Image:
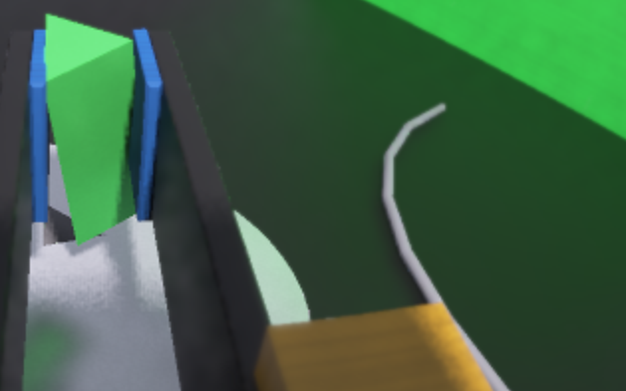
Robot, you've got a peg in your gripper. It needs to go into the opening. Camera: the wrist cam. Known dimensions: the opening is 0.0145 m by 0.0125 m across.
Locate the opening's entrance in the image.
(64, 226)
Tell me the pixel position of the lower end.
(99, 212)
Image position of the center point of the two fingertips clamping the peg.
(89, 95)
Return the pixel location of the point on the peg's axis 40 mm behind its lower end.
(75, 54)
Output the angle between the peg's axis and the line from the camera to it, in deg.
33 degrees
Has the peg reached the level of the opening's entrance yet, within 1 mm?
No
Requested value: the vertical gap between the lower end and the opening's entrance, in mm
14.9 mm
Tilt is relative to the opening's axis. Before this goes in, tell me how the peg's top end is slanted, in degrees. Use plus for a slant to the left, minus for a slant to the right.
+16°
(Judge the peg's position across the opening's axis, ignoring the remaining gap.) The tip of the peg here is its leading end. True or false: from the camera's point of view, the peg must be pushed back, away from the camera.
True
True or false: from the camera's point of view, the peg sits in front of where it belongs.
True
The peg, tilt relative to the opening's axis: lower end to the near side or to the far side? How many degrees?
Far side, 25 degrees
